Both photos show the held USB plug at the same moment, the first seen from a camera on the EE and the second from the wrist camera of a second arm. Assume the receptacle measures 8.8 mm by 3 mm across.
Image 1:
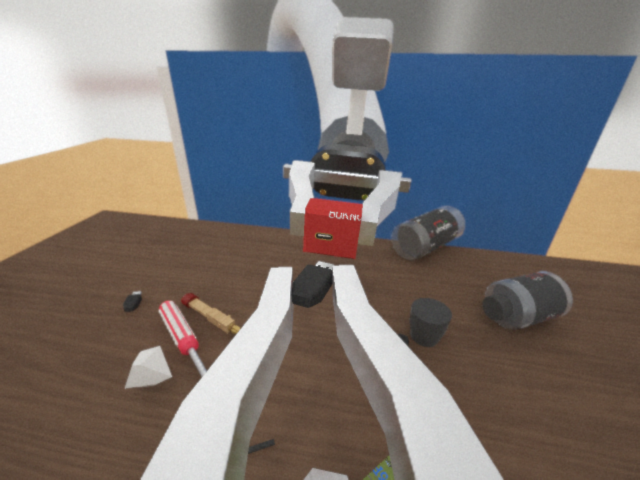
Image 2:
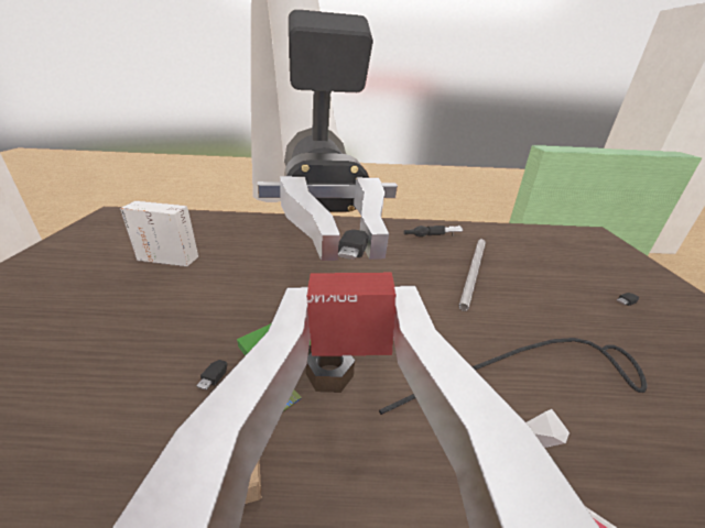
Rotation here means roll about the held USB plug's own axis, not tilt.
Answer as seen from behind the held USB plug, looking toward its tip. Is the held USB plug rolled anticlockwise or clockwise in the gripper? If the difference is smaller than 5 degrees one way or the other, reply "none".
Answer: none
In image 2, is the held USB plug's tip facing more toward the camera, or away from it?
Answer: toward
